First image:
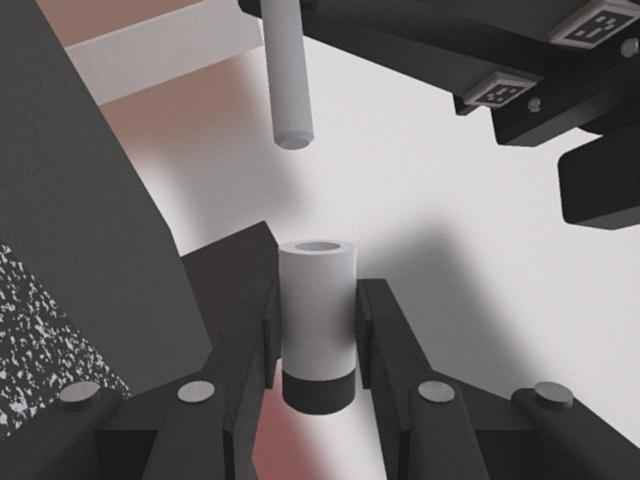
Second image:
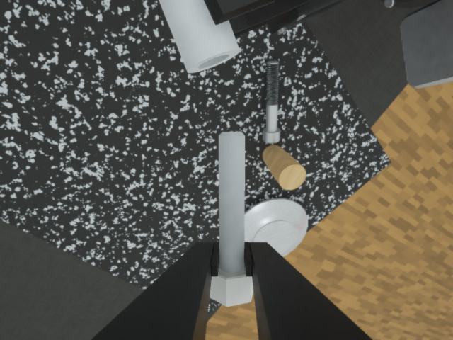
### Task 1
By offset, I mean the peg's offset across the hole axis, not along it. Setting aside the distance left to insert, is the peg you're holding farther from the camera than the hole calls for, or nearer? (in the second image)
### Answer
Farther
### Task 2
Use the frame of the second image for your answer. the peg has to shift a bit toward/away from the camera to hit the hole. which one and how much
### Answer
toward, 4.2 mm
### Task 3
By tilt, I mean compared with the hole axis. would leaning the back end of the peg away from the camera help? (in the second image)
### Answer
yes
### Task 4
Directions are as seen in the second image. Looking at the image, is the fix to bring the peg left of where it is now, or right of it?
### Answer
The fix is to bring it right.
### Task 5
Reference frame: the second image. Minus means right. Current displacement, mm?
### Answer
2.7 mm
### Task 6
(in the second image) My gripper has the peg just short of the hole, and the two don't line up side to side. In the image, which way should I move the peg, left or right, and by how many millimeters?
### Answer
Right, 2.7 mm
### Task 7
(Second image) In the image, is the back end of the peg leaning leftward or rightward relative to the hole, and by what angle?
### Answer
Leftward, 21°
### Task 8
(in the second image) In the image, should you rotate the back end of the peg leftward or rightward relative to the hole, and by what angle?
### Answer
Rightward, 21°
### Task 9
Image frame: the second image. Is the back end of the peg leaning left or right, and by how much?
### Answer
Left, 21°
